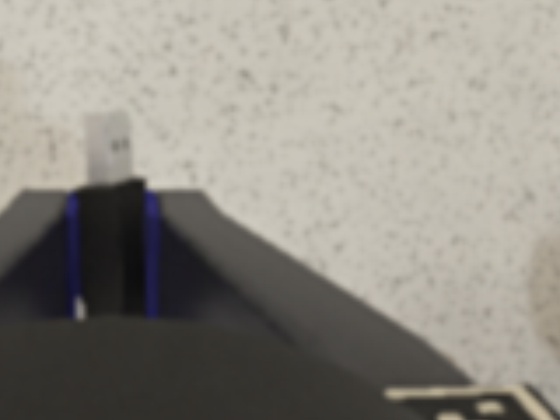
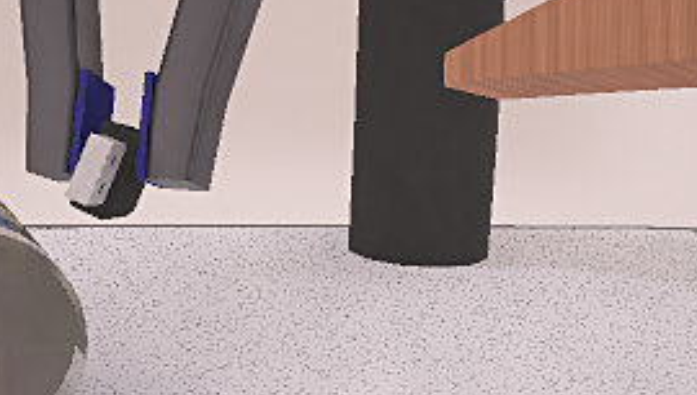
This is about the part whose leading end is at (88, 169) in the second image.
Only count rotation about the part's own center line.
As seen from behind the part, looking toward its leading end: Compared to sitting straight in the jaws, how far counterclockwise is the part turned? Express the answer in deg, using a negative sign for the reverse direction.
20
